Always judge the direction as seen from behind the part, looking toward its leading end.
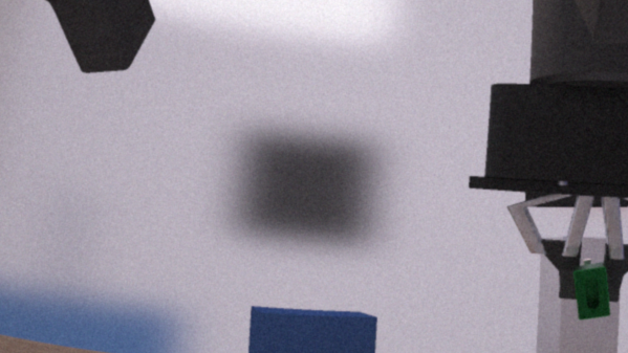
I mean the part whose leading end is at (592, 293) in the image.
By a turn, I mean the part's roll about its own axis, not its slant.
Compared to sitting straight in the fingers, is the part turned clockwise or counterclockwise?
Clockwise
